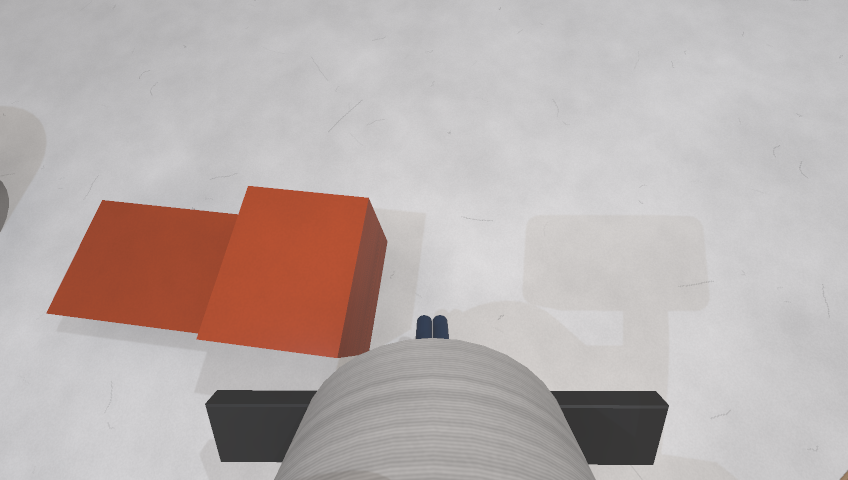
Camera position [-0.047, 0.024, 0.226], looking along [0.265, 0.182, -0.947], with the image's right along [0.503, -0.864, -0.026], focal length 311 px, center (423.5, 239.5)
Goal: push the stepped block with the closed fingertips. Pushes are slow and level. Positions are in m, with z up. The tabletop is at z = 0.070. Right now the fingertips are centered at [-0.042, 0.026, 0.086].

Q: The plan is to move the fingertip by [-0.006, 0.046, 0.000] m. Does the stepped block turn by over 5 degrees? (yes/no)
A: no
